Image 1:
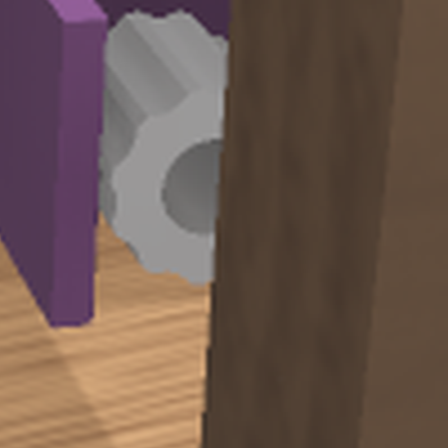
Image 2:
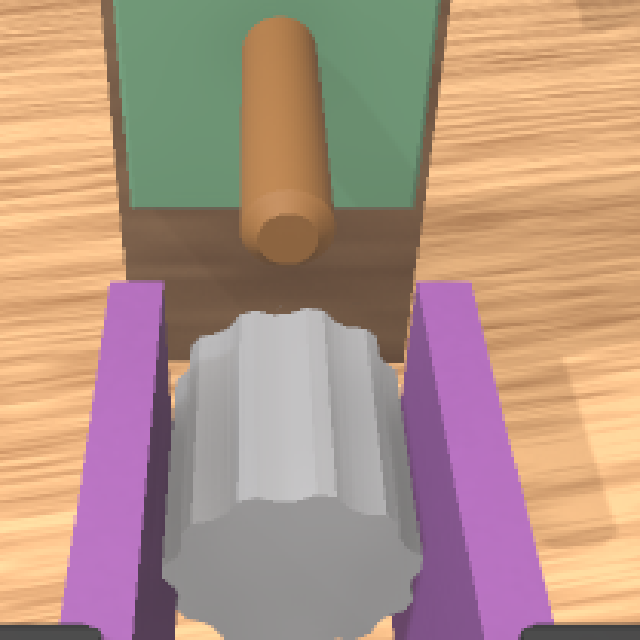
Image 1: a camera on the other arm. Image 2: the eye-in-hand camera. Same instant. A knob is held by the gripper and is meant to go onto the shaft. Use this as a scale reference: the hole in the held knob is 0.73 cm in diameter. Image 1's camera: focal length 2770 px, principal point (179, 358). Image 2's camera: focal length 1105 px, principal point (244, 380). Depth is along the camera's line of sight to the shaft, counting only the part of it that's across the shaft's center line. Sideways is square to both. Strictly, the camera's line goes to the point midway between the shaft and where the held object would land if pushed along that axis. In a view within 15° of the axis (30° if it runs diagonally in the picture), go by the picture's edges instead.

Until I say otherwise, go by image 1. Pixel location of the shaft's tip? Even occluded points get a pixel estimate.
(266, 206)

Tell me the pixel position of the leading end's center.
(211, 187)

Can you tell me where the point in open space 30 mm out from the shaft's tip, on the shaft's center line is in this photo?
(134, 36)

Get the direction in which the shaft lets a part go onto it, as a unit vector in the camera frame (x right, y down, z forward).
[0.30, 0.47, -0.83]

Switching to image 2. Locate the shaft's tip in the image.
(288, 239)

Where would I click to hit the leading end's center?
(286, 391)

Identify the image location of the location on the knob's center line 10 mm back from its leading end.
(290, 506)

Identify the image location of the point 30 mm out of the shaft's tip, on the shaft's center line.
(303, 572)

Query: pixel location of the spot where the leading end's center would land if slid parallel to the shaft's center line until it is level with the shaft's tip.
(282, 284)

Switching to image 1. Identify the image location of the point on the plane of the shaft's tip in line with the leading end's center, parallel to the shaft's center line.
(267, 261)

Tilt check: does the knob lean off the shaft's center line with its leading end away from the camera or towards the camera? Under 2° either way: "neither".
neither

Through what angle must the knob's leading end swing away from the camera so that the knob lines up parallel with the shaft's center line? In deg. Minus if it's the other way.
1

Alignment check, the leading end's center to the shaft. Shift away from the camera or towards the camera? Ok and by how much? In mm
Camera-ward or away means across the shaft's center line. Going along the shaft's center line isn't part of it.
3.5 mm towards

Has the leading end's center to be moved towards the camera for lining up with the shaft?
Yes

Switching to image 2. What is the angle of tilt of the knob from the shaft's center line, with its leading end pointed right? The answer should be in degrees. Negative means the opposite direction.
0
